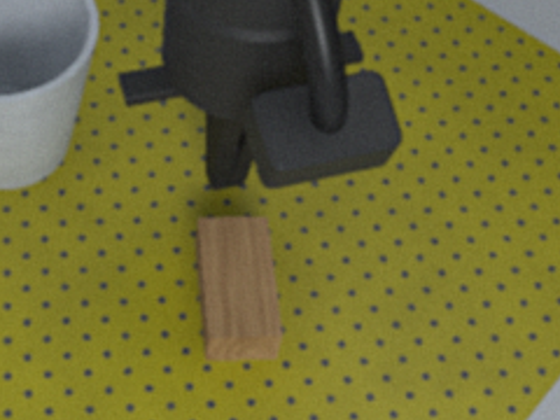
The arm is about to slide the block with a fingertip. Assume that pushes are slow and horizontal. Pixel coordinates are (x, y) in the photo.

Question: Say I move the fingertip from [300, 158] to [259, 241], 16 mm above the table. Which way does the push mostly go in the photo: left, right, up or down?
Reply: down

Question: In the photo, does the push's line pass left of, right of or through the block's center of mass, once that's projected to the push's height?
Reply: Through it

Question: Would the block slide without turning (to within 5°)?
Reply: Yes.
